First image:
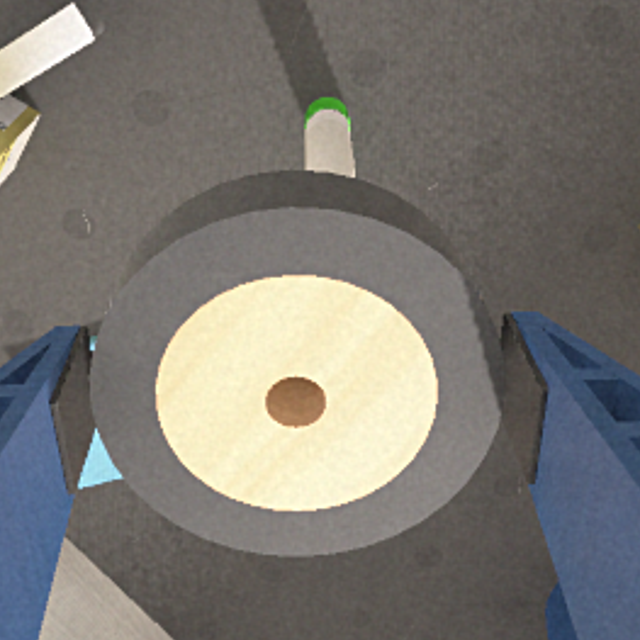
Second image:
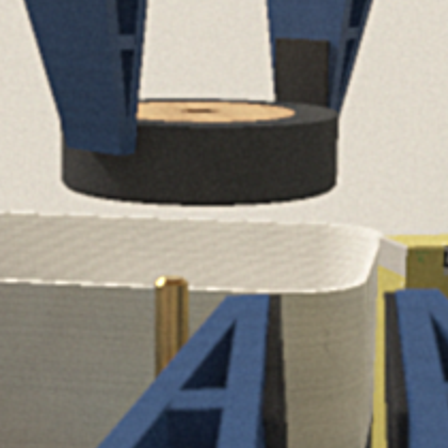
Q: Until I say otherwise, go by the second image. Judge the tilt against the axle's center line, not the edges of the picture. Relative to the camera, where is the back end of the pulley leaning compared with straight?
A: Toward the camera
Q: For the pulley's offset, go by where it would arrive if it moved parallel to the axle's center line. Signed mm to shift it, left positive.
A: 5.2 mm
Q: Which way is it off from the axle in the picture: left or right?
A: Right
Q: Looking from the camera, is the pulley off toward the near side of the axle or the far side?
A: Far side
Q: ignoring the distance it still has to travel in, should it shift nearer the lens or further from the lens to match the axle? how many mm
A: nearer the lens, 3.9 mm
